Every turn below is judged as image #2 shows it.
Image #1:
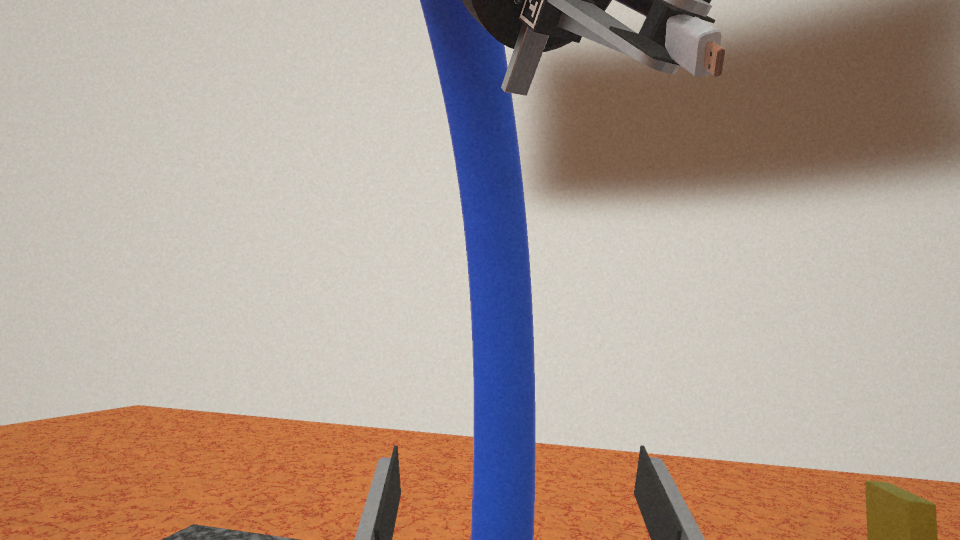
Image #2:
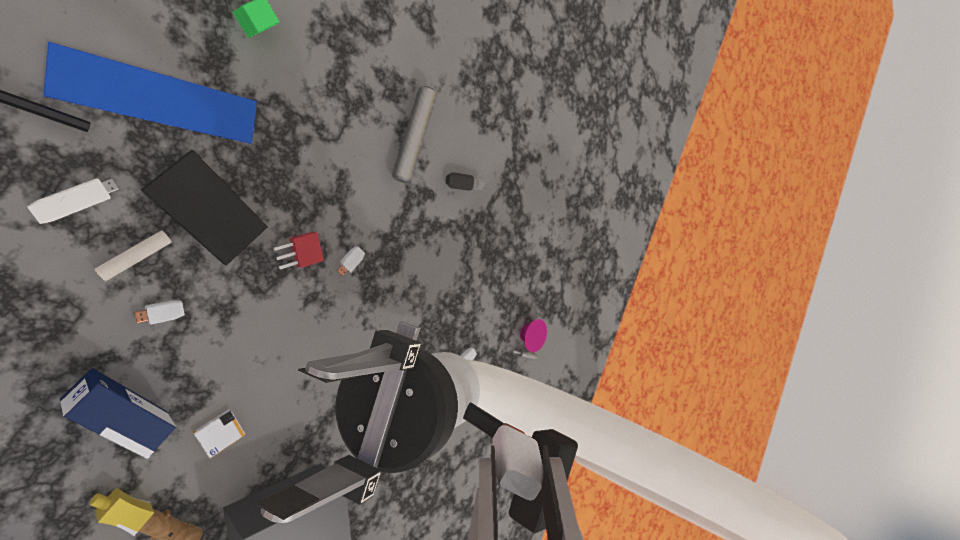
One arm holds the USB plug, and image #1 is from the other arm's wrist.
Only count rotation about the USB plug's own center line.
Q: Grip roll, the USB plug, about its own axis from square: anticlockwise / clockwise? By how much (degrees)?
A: 28 degrees clockwise

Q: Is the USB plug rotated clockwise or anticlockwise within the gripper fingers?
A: Clockwise
